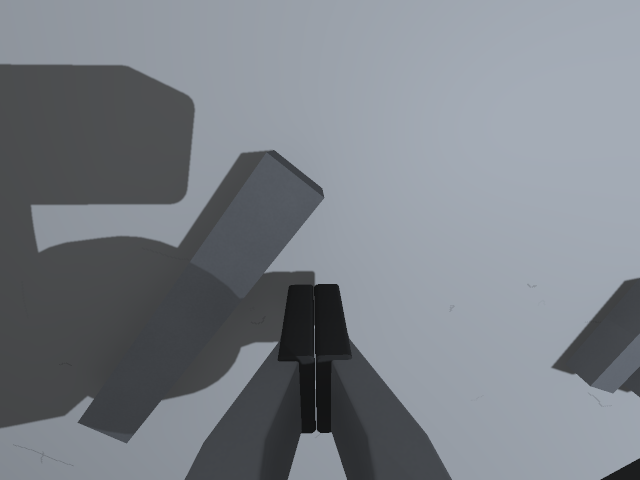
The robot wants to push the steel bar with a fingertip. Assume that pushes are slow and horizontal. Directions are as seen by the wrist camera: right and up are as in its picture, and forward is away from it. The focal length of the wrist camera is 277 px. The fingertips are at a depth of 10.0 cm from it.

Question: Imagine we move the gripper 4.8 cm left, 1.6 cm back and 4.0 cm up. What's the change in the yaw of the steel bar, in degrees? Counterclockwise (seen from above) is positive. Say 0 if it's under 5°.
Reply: 40

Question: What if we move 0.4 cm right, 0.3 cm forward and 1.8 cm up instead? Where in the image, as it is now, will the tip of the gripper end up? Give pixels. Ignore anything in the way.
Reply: (324, 265)
